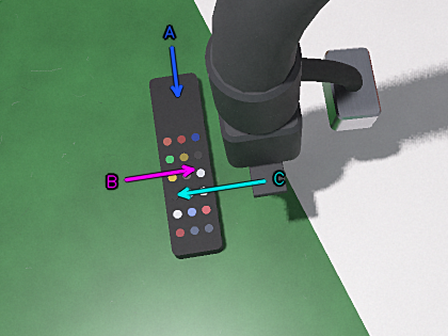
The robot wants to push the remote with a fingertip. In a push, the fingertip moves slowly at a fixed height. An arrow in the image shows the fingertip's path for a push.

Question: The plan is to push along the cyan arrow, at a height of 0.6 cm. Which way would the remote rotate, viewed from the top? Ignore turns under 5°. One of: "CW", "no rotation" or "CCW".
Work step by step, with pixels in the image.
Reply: The push goes from (264, 181) to (179, 194).
In the image, it goes mostly left.
The center of mass is at (185, 164).
The push's line passes below the center of mass.
Pushing left, below the center of mass, turns it clockwise.
Answer: CW
